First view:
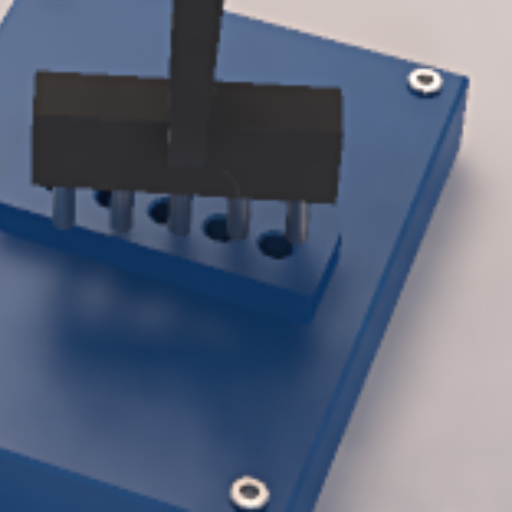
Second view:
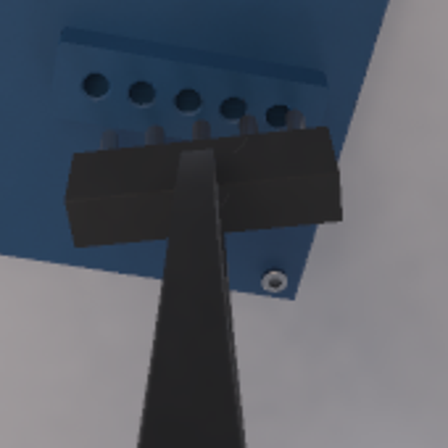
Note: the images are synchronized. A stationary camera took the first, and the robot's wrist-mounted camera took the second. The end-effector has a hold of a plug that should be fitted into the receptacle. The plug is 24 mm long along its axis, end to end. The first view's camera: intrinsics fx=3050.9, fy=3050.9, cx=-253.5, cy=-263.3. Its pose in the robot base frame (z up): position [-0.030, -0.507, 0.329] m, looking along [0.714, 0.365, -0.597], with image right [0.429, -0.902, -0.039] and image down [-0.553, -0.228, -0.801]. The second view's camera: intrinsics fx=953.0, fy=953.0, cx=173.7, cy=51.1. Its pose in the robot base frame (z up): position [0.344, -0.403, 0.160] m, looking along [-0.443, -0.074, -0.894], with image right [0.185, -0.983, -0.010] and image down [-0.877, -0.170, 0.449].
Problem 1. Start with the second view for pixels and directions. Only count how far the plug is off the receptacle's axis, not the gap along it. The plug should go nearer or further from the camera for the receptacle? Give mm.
Nearer, 4 mm.
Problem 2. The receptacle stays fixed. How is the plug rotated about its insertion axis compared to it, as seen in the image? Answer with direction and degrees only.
counterclockwise 18 degrees
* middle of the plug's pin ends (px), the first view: [179, 228]
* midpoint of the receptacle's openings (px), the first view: [166, 211]
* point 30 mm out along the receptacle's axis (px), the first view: [175, 53]
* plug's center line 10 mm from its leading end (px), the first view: [182, 177]
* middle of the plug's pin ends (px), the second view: [201, 127]
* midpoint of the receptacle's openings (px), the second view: [187, 102]
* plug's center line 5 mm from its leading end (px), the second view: [202, 143]
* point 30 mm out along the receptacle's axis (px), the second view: [188, 206]
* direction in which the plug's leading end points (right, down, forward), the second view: [0.01, -0.45, 0.89]
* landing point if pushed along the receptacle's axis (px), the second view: [201, 123]
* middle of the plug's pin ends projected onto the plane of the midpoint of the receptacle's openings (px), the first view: [178, 235]
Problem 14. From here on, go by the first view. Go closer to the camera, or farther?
Farther.
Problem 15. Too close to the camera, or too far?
Too close.
